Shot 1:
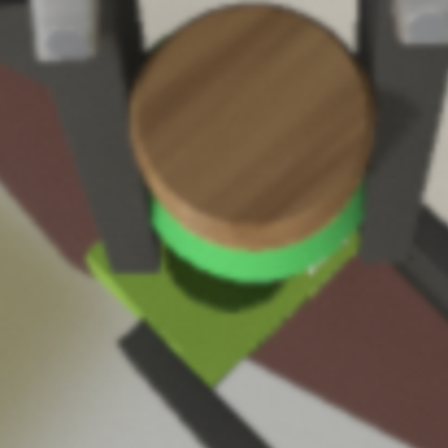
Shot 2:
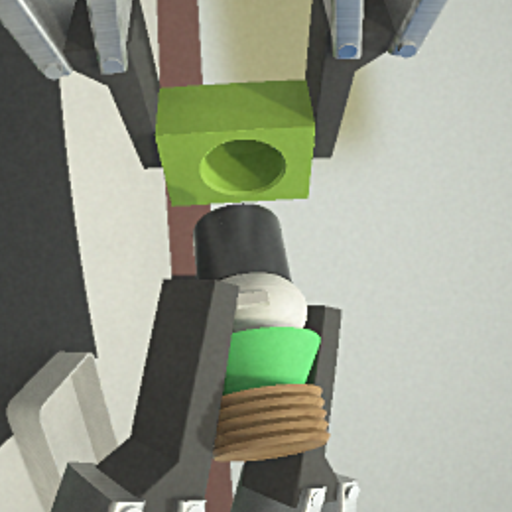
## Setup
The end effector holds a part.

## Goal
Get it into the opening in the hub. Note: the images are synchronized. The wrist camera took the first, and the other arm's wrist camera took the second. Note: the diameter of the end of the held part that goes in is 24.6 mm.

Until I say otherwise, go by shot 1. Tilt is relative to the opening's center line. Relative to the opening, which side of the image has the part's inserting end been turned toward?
Right
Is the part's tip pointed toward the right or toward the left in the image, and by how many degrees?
Toward the right, 5°
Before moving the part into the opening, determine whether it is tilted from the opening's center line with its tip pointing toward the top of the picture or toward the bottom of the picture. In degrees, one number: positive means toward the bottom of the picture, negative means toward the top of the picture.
-2
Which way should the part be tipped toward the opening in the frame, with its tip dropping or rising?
dropping
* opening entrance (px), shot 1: [231, 241]
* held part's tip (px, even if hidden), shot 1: [260, 211]
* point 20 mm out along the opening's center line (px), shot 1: [237, 218]
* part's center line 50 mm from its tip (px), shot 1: [254, 138]
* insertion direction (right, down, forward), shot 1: [-0.06, 0.08, 0.99]
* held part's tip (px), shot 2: [235, 227]
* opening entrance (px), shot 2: [242, 169]
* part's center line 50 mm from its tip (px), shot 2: [263, 403]
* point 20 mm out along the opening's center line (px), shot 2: [246, 222]
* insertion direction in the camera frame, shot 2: [-0.04, -0.82, 0.58]
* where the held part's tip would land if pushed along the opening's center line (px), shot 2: [233, 165]
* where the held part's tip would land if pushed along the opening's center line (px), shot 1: [250, 238]
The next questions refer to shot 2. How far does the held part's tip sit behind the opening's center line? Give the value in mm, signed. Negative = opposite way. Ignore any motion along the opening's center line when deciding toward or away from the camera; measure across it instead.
-2.1
